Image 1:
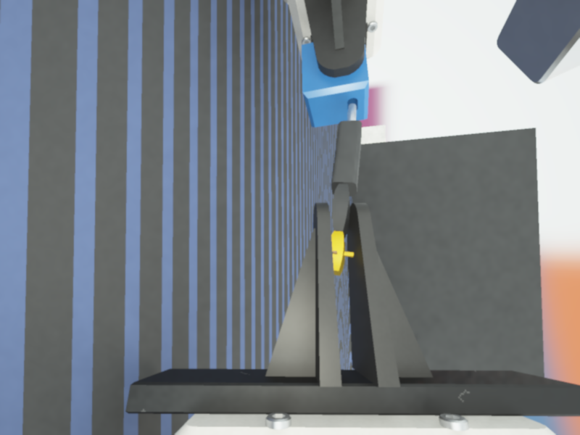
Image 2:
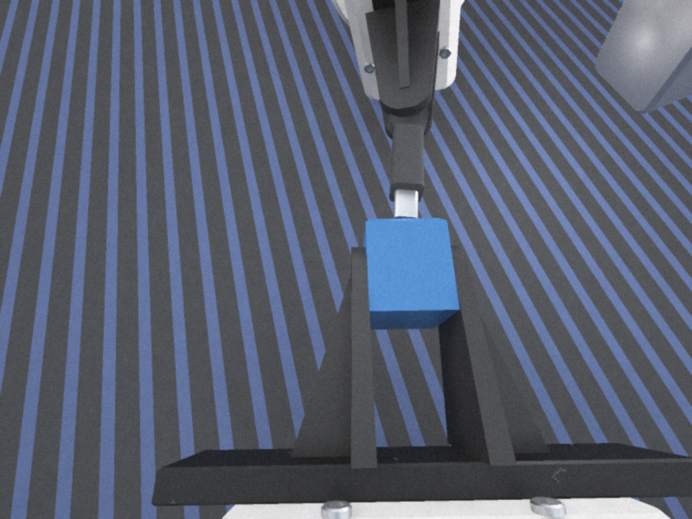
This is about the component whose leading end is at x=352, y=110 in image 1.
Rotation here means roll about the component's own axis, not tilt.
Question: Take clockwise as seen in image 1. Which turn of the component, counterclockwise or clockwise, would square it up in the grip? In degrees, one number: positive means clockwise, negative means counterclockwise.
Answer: 13
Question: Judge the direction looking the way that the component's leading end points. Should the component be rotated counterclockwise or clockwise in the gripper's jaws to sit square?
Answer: Clockwise
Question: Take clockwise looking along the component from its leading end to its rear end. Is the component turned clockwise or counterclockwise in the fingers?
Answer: Clockwise
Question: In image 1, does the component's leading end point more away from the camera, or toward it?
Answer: Away
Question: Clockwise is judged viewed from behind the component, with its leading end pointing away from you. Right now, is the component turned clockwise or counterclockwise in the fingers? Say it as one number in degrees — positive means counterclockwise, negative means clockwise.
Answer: 13
